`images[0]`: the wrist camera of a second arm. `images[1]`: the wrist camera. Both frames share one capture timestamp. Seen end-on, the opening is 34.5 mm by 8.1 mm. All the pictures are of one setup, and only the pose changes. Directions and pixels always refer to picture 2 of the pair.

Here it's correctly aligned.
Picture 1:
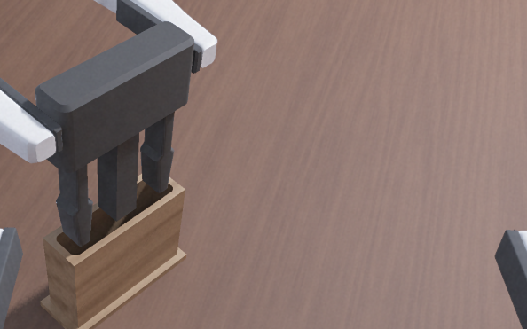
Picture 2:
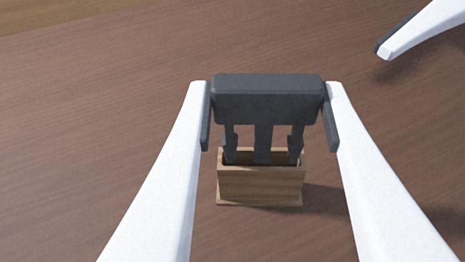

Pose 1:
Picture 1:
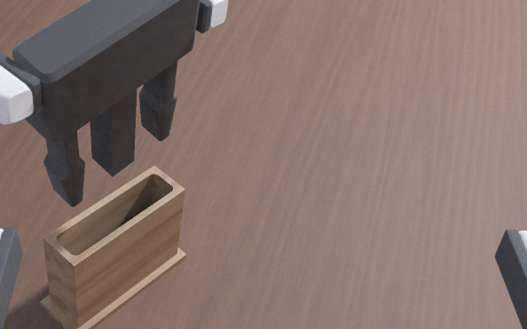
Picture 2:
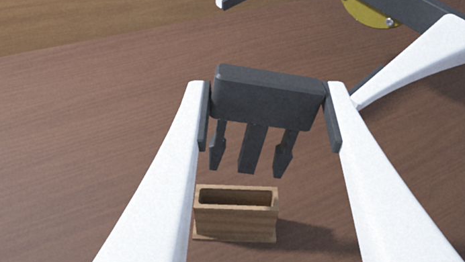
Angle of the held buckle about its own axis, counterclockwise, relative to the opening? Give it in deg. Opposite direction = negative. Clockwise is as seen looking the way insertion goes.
0

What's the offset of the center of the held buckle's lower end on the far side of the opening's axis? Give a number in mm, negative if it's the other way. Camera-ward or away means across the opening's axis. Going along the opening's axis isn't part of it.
1.6

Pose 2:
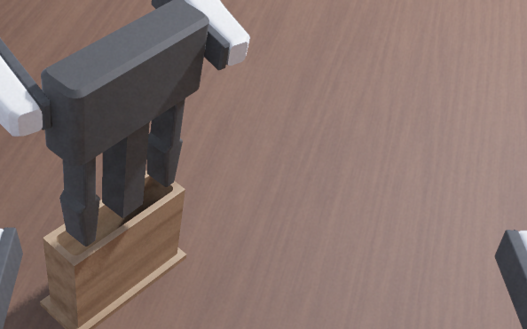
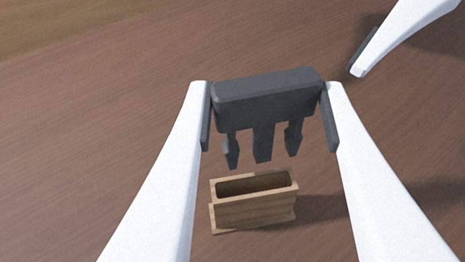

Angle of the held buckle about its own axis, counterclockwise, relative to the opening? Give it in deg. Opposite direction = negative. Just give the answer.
3

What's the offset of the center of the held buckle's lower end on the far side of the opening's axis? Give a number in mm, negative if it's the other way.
7.4

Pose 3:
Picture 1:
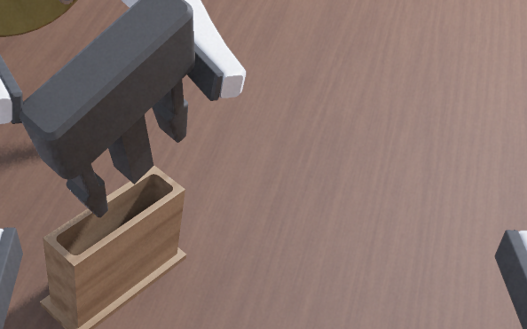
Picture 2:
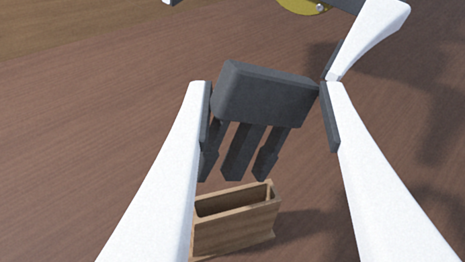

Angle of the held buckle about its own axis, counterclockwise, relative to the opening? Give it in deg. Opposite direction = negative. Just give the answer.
1

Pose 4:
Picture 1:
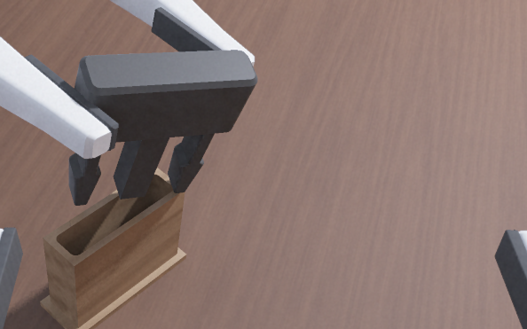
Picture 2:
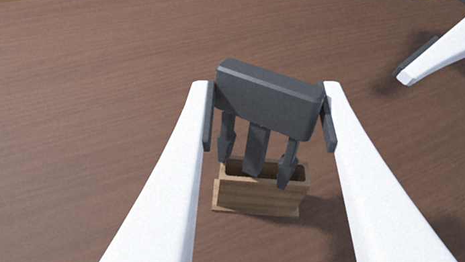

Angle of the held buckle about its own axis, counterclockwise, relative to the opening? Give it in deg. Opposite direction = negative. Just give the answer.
-26

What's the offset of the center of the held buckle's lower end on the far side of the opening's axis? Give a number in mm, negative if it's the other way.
-3.8
